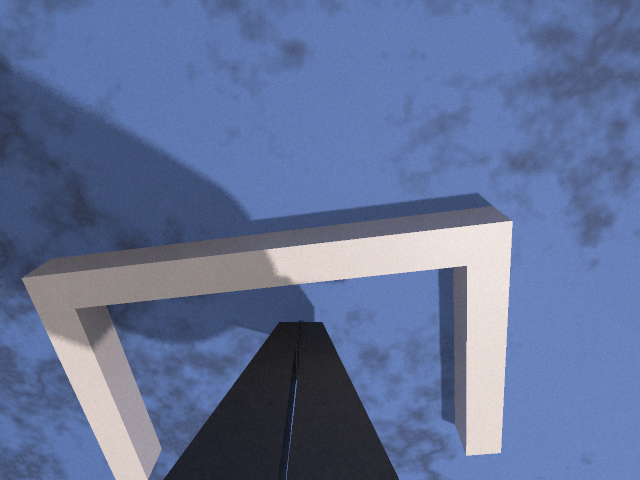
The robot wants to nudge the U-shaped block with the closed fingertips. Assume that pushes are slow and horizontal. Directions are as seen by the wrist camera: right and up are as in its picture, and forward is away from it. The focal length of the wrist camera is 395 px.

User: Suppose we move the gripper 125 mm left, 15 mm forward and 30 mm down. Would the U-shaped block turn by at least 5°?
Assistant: No.

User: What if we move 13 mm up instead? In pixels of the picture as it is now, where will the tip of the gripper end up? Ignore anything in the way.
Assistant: [301, 303]

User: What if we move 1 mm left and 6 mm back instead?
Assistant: [297, 338]
